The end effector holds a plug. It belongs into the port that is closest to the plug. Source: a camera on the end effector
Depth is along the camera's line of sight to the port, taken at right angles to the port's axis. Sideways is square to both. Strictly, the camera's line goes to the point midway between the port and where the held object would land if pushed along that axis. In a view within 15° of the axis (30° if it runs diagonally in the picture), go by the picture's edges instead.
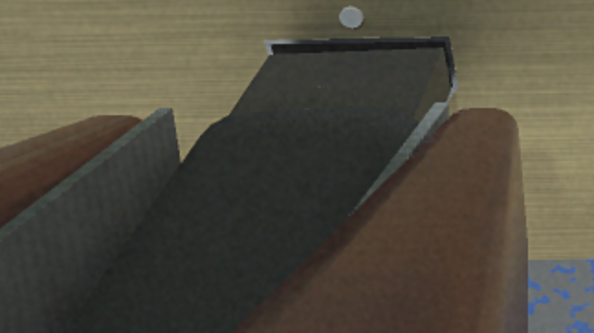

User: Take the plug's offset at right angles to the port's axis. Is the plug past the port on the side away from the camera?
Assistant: No

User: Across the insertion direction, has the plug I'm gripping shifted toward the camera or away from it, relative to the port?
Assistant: It has shifted toward the camera.

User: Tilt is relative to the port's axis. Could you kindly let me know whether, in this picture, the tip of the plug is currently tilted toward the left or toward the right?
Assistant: The tip is tilted toward the left.

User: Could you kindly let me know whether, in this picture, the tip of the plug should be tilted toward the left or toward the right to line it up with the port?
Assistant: The tip should be tilted toward the right.

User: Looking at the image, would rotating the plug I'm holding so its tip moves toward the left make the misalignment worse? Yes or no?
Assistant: Yes
